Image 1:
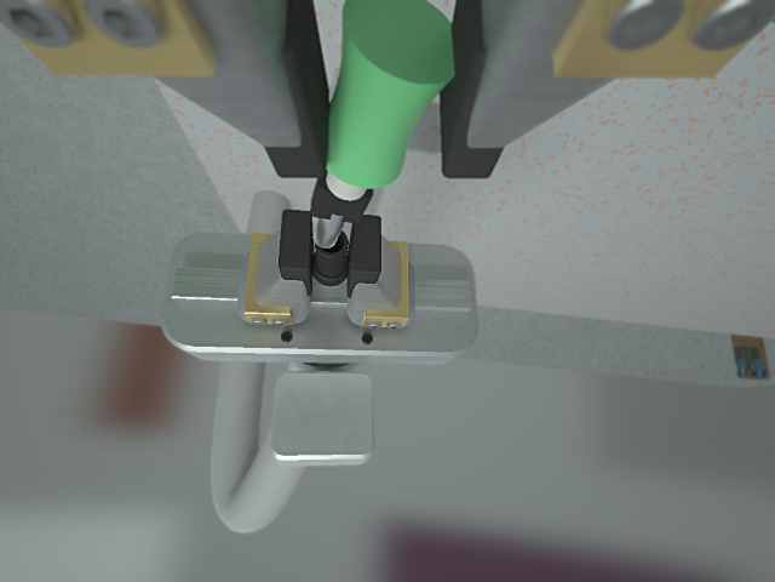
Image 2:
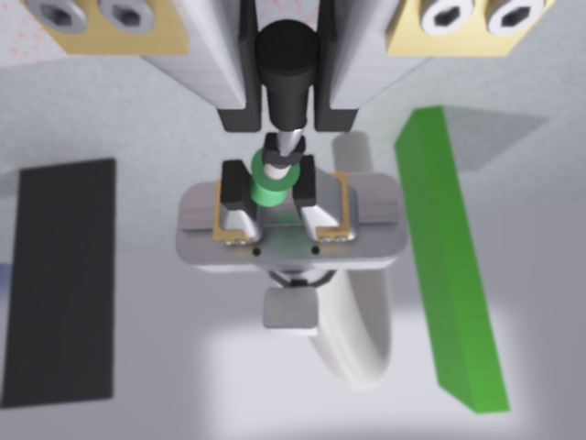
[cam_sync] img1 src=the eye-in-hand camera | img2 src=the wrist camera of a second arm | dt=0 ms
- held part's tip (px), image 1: (324, 238)
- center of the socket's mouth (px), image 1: (331, 241)
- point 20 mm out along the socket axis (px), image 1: (333, 209)
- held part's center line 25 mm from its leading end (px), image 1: (343, 190)
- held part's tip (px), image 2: (295, 118)
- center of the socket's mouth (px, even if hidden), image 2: (287, 115)
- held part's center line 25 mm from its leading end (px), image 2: (281, 153)
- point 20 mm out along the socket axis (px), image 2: (287, 150)
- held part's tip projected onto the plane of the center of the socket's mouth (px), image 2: (295, 114)
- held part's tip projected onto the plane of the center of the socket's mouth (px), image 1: (324, 240)

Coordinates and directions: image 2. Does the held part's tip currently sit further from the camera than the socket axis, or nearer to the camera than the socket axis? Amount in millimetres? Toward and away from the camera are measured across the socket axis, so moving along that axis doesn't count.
further, 0.2 mm

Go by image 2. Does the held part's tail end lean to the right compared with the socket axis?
no

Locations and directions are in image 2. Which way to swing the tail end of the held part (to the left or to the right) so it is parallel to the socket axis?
right

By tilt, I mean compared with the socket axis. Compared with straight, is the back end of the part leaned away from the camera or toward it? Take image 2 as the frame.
Away from the camera

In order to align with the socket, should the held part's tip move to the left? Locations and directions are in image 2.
yes

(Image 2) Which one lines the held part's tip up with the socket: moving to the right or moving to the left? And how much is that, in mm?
left, 2.1 mm

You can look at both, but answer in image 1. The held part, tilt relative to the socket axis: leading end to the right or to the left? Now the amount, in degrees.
left, 10 deg
